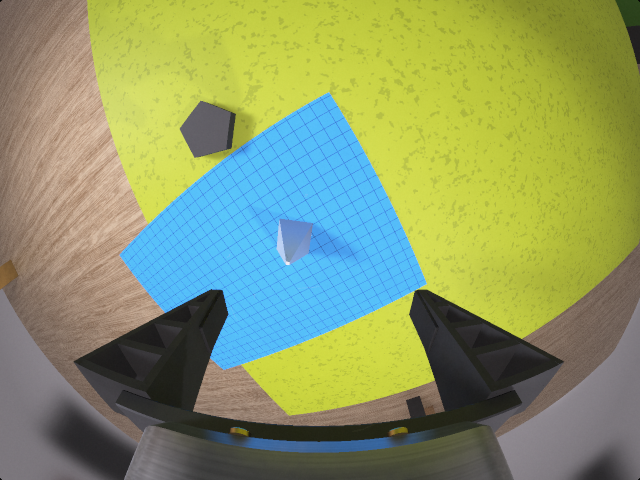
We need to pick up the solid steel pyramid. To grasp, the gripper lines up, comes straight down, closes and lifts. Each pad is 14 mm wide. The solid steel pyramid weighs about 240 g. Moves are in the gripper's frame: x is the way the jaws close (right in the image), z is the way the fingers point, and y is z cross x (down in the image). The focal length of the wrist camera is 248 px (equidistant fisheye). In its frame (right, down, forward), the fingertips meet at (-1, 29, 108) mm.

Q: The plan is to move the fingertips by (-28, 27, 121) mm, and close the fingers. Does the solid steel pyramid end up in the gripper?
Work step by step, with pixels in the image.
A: Open fingertips: (244, 247) and (335, 248)
Their height above the table: 41 mm
Way in: clear.
The fingers overlap it by 22 mm from their tips.
Width at the pads: 15 mm
Once gripped, the pads press on it about 15° from head-on.
Weight: about 240 g
Center of mass: (292, 242), 2 mm horizontally from the middle of where it's gripped
The pads can hold that.
Answer: Yes
